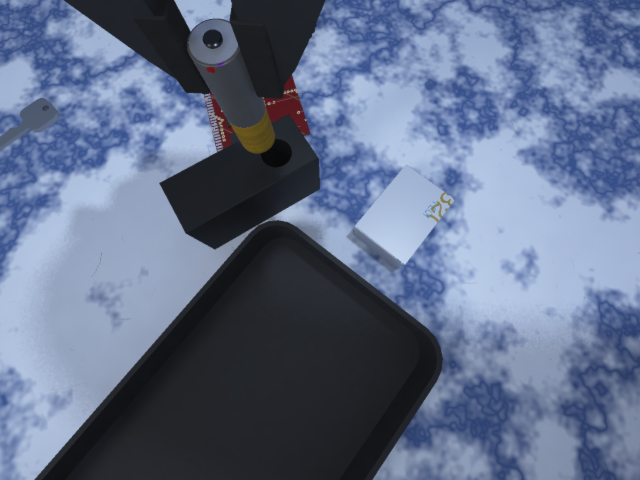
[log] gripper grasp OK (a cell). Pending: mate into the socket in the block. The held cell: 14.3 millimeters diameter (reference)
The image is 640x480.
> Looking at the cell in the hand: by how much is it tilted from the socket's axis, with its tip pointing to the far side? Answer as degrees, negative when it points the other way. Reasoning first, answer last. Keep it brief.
Tip at (258, 137)
50 mm back along its center line: (213, 41)
If it were straight, that would be at (216, 31)
The difference has a component of 8.6 px to the near side
At about 3.18 px/mm, that's 8.6 / 3.18 = 2.7 mm
Its rear end leans asin(2.7 / 50) = 3° that way, so its tip points to the far side
Answer: +3
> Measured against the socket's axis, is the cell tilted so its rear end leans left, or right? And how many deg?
2° left
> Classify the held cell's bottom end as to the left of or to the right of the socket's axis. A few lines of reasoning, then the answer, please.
Tip at (258, 137), socket at (276, 153)
Gap along the axis ≈ 17.5 mm
Pushed straight in, it lands at (266, 158)
Its miss has a component of 11.4 px left
Scale that way ≈ 2.12 px/mm
Offset = 11.4 / 2.12 = 5.4 mm
Answer: left
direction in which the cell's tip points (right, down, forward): [0.01, 0.17, 0.99]
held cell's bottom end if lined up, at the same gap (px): (269, 132)
